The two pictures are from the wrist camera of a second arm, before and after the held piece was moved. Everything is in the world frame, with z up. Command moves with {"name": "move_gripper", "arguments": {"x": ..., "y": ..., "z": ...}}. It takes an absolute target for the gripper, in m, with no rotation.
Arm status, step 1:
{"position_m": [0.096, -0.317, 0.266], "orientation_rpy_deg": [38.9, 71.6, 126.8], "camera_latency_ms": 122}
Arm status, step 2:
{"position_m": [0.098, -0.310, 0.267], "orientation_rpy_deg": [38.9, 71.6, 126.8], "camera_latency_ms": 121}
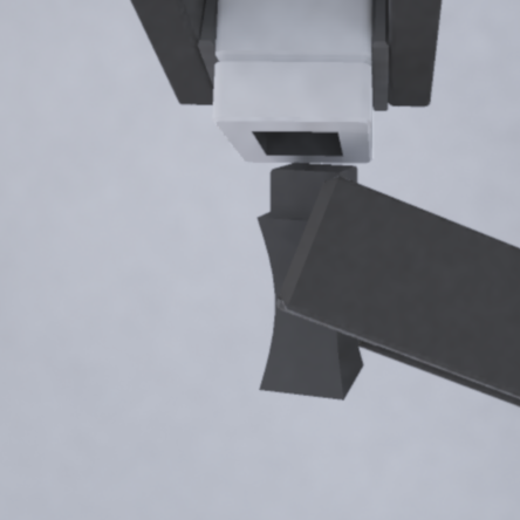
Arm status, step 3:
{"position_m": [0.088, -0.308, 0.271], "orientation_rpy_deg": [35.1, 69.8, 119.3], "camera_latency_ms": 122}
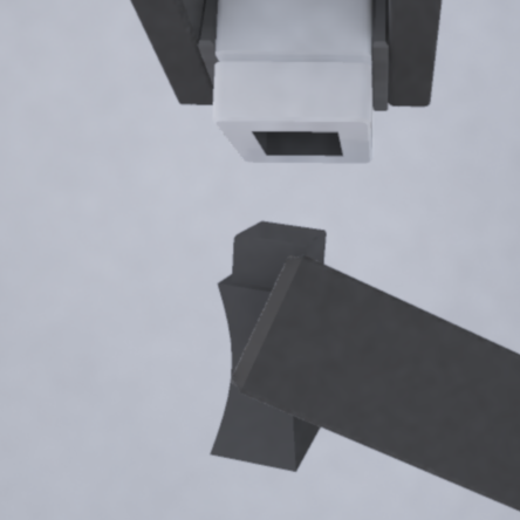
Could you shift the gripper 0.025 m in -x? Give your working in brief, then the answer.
Now at [0.088, -0.308, 0.271]
Move by [-0.025, 0.000, 0.000]
x: 0.088 - 0.025 = 0.063
y: -0.308 + 0.000 = -0.308
z: 0.271 + 0.000 = 0.271
=> {"name": "move_gripper", "arguments": {"x": 0.063, "y": -0.308, "z": 0.271}}
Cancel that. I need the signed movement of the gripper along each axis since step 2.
[-0.010, 0.002, 0.004]
